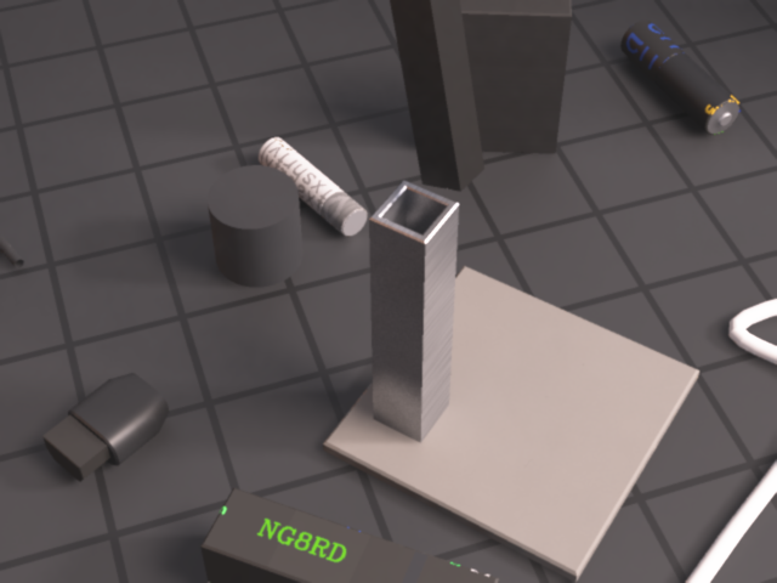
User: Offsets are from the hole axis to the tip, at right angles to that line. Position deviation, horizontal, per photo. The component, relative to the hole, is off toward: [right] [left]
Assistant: Right
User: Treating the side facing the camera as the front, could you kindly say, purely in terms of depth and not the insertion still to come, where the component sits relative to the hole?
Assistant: Behind it
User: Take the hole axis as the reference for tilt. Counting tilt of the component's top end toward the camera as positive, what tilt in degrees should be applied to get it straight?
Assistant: 14.5°
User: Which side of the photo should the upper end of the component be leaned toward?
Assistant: The right.
